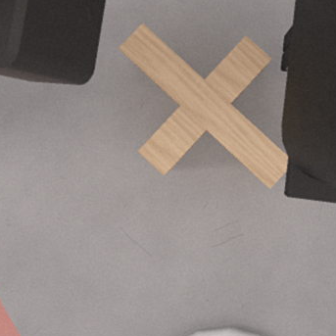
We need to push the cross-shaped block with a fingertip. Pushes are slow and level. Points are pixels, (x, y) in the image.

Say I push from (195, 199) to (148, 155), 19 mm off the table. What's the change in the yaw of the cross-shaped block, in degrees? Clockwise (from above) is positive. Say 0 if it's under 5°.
25
